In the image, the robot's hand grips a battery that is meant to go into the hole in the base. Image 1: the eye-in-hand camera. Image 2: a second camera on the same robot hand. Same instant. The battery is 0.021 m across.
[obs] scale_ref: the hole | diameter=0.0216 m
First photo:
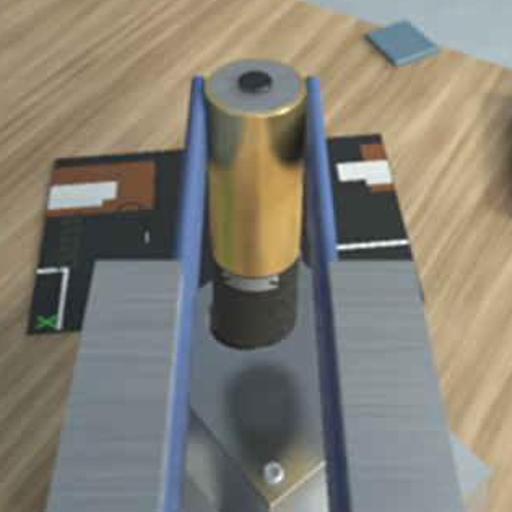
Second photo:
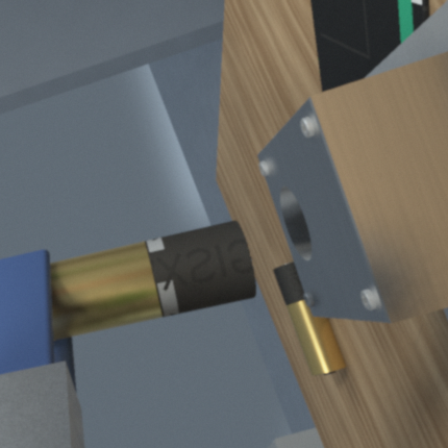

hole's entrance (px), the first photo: (245, 316)
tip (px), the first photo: (255, 314)
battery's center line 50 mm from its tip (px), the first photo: (255, 159)
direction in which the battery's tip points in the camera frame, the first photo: [0.00, 0.84, 0.55]
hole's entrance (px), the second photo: (295, 223)
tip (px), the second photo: (245, 258)
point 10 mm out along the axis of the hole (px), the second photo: (259, 234)
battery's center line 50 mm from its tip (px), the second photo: (61, 299)
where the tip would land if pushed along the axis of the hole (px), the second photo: (313, 238)
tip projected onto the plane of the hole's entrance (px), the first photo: (258, 357)
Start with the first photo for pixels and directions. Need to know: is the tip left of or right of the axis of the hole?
right
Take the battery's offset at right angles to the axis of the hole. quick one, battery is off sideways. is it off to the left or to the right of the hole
to the right
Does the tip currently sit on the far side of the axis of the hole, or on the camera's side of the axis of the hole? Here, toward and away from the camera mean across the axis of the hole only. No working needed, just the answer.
camera's side
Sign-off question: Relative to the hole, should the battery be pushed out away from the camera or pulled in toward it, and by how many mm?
Out away from the camera, 13.3 mm
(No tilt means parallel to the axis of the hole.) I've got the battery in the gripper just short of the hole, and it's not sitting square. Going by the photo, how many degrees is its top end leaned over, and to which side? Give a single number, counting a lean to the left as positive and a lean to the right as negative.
-3°
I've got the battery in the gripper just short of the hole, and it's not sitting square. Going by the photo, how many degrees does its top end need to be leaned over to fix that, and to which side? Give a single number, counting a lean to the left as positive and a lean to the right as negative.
3°
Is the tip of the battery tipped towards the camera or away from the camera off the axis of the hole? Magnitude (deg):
towards, 4°
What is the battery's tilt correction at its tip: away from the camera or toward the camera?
The tip needs 4° away from the camera.
